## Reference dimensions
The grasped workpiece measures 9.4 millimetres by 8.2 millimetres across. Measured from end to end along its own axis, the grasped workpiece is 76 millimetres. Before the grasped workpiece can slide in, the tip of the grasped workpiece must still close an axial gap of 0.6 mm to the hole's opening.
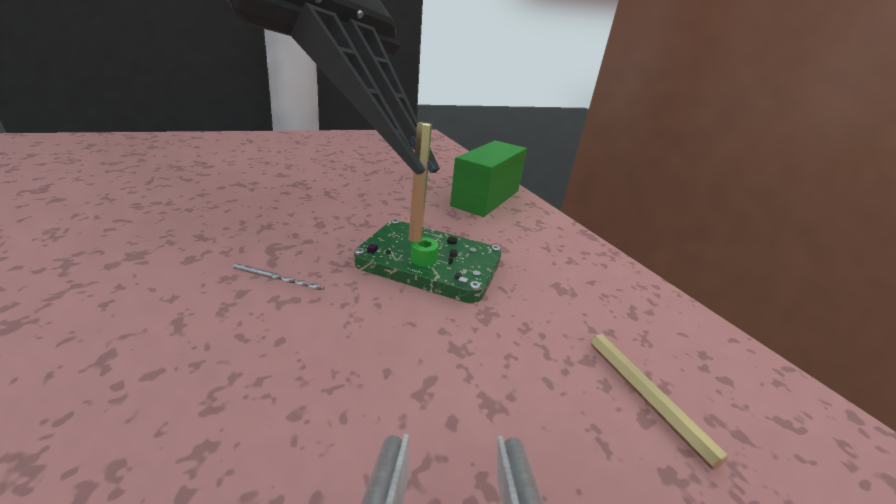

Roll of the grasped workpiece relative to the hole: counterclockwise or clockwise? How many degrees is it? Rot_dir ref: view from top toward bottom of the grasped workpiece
Can't tell exactly from this view: somewhere between 49.0 degrees clockwise and 15.0 degrees clockwise. I'd look again from closer, or from another side.
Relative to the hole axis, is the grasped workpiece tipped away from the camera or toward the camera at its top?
Away
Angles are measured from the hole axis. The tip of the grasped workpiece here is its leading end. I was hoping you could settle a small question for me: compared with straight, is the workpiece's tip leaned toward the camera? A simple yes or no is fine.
Yes
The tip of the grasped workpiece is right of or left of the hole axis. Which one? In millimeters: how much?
7 mm left
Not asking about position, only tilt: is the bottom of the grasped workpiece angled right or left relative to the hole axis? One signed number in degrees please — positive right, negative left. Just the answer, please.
-1.1
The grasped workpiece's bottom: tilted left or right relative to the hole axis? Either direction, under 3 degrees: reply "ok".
ok
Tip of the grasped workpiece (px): (415, 240)
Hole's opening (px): (425, 243)
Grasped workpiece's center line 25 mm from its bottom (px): (418, 204)
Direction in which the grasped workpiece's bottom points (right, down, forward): [-0.11, 0.91, 0.40]
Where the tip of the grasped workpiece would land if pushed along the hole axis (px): (415, 241)
